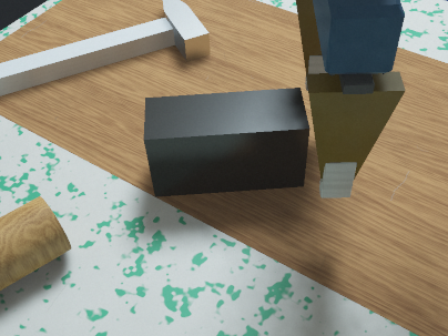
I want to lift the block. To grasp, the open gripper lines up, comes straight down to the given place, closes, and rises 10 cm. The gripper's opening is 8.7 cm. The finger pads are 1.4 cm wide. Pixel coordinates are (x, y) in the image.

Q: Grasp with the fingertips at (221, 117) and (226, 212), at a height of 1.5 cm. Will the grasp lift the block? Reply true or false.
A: true
